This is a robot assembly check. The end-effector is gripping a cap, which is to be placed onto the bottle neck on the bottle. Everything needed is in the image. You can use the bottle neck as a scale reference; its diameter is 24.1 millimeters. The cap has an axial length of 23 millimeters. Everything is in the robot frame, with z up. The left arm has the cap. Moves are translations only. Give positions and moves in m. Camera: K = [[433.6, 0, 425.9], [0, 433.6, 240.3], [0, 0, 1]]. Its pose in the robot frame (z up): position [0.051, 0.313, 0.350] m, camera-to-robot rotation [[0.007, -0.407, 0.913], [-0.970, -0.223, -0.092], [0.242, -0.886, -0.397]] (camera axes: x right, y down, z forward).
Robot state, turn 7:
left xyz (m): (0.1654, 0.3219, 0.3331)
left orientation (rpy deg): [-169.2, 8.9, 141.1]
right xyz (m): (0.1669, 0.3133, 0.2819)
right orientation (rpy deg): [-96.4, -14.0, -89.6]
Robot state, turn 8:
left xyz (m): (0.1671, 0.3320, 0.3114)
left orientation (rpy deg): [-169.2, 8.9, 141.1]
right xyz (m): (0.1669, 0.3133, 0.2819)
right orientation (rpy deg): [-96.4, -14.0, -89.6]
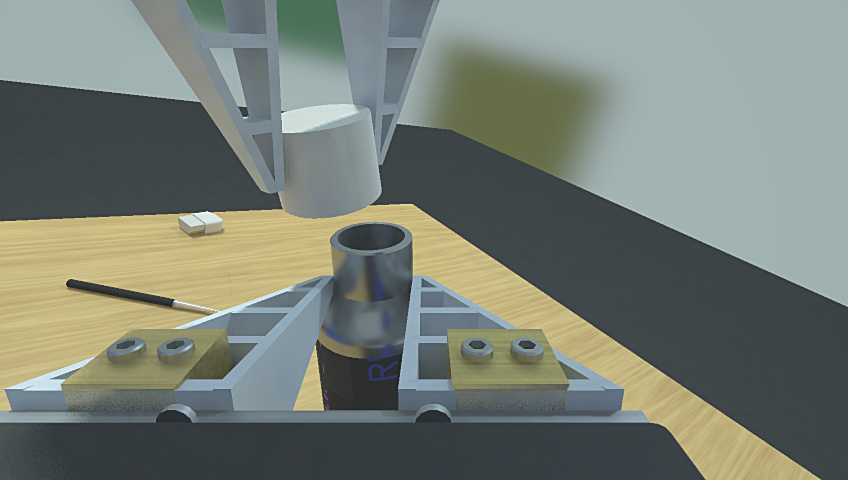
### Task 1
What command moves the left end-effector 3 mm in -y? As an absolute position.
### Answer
(0.1671, 0.3290, 0.3114)

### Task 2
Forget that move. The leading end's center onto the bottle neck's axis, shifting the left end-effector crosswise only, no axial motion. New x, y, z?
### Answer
(0.1655, 0.3216, 0.3140)

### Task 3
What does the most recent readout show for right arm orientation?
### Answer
[-96.4, -14.0, -89.6]
